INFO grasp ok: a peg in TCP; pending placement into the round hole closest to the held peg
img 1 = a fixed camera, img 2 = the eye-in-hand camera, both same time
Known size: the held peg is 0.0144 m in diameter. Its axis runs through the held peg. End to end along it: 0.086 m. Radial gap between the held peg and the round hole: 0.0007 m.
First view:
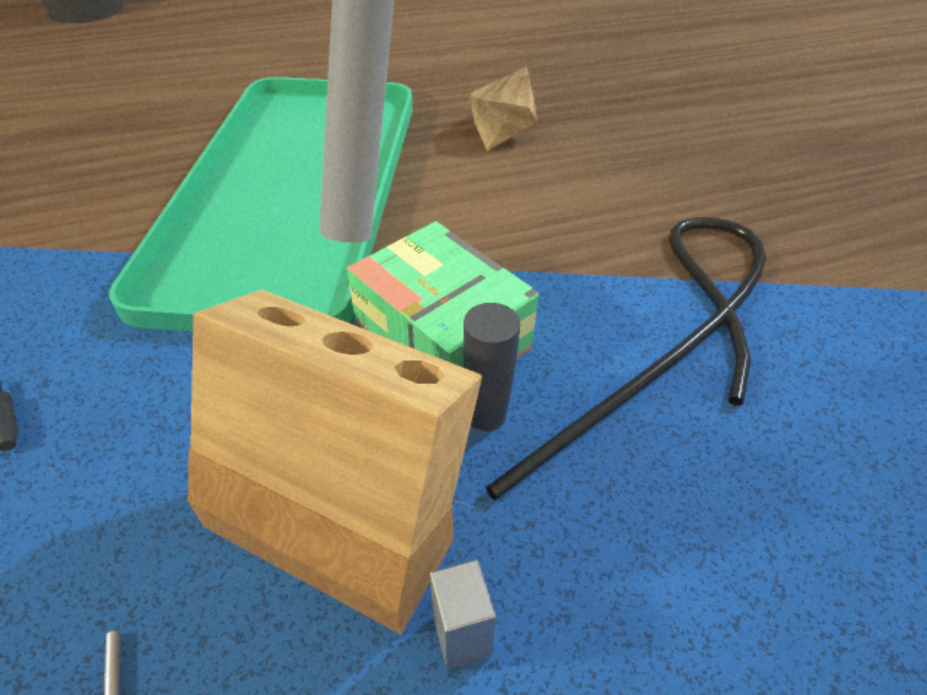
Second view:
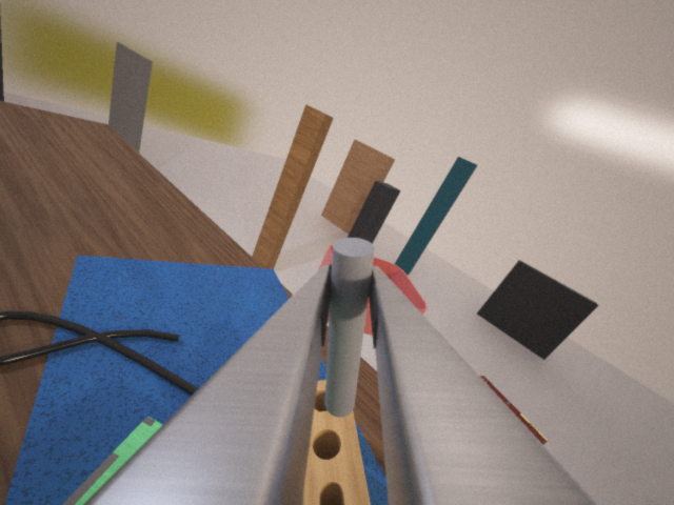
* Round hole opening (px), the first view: (347, 342)
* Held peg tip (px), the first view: (345, 233)
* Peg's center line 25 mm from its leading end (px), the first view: (352, 142)
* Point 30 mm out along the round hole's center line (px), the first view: (360, 251)
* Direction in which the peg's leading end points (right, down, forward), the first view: [-0.16, 0.87, 0.46]
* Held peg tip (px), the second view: (339, 402)
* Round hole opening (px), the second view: (326, 443)
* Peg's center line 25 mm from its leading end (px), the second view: (342, 367)
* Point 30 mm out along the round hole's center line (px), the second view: (325, 409)
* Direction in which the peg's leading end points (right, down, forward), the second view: [-0.05, 0.88, 0.47]
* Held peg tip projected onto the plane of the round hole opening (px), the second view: (339, 444)
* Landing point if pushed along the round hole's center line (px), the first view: (331, 348)
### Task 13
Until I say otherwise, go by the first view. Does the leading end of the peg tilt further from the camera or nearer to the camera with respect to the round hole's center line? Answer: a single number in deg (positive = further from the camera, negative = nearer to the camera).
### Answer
+2
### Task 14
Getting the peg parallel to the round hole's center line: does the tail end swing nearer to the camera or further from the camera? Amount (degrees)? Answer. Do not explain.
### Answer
2° further
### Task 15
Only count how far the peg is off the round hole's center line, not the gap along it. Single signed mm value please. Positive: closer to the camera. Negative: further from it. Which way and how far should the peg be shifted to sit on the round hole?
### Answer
-5.2
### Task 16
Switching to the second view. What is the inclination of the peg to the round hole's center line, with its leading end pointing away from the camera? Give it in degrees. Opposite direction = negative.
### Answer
+1
